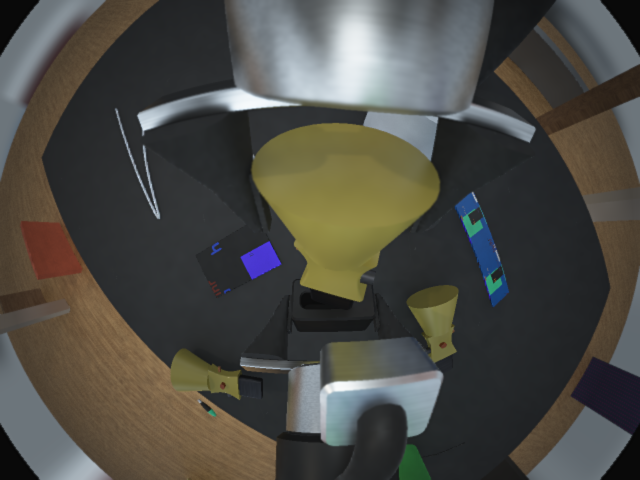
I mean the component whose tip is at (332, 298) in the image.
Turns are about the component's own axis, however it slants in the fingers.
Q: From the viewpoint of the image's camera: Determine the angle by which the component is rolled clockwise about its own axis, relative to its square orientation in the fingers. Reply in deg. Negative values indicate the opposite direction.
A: 18

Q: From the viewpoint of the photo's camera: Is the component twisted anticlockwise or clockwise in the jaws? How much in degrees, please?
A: Clockwise, 18°

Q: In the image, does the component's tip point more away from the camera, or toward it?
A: Away
